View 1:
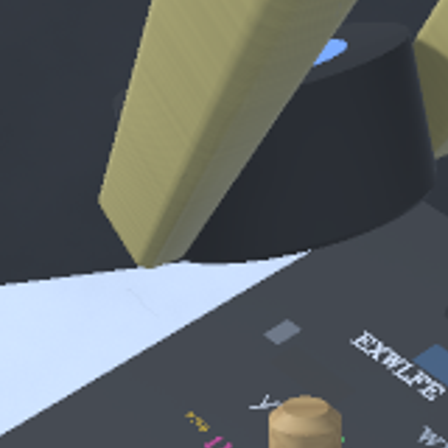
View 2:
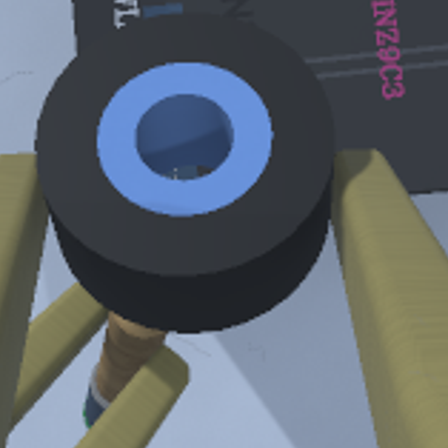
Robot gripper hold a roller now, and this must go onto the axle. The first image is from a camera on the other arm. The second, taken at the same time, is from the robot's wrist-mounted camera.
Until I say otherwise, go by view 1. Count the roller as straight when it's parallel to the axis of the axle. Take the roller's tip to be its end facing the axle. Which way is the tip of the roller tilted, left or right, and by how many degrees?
Right, 13 degrees
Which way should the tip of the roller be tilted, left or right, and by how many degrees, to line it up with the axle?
Left, 13 degrees
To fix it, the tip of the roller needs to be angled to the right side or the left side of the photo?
It needs to be angled to the left side.
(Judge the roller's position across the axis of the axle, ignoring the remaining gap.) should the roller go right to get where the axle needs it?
yes
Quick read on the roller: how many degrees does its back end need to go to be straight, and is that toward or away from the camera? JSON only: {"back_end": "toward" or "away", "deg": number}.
{"back_end": "toward", "deg": 2}
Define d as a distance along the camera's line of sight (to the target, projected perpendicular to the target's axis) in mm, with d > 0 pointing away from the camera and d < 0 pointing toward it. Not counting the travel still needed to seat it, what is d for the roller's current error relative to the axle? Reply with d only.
8.2
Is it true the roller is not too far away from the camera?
No
